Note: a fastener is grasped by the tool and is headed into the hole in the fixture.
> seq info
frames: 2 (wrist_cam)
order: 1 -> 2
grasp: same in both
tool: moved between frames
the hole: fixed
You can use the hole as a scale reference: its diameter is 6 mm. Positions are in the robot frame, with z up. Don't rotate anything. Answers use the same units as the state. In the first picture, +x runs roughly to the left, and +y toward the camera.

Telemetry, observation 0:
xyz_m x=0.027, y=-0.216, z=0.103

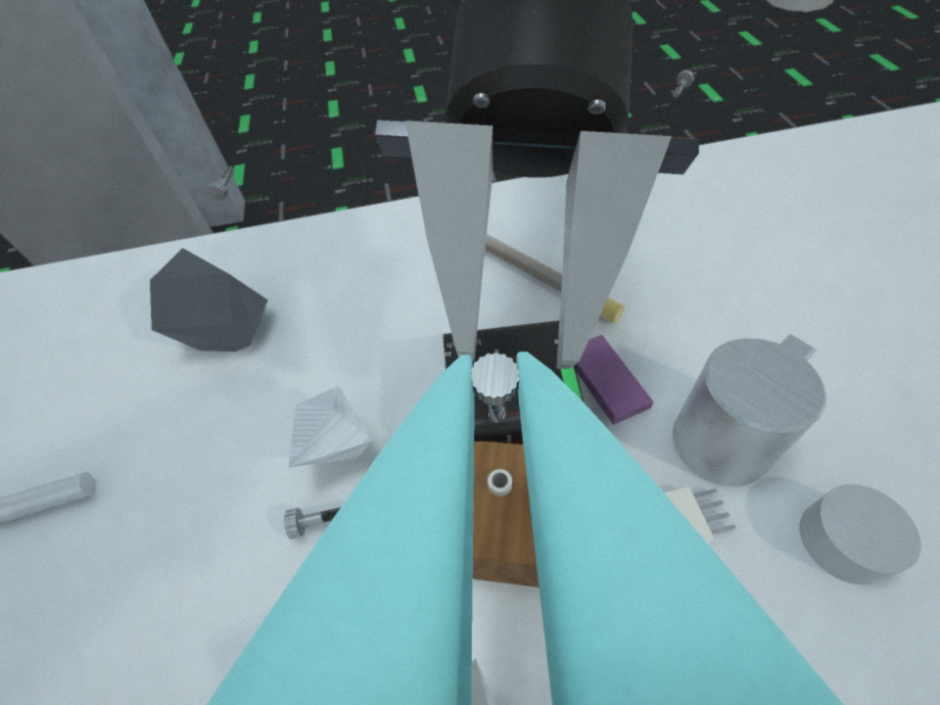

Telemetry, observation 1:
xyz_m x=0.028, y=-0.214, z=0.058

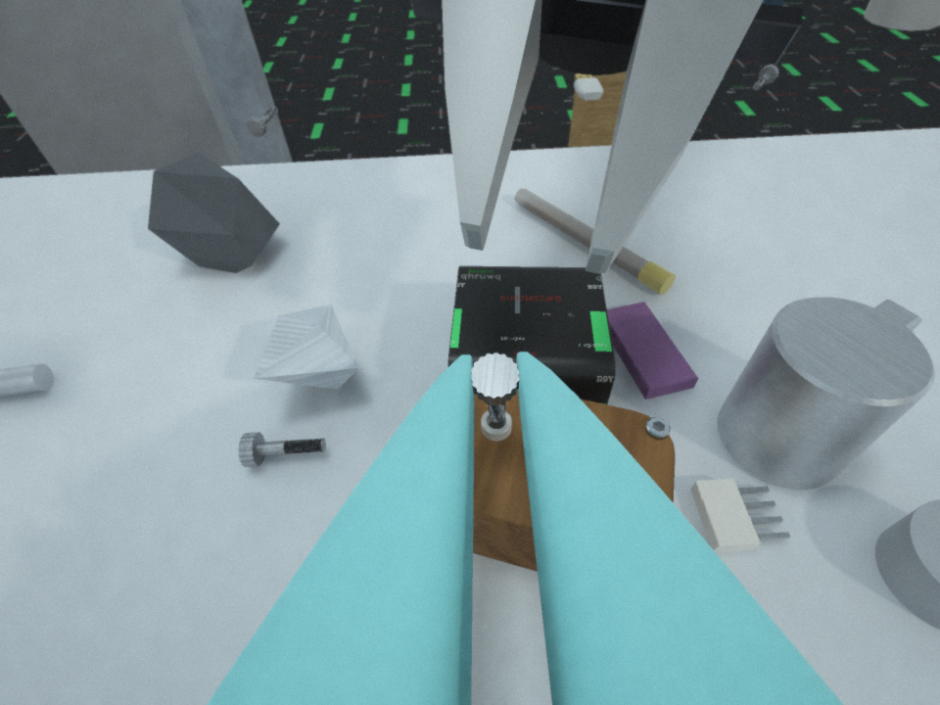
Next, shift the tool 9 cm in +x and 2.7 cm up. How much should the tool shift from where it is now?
x=0.090, y=0.000, z=0.027
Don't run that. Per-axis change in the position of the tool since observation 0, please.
x=0.001, y=0.002, z=-0.045
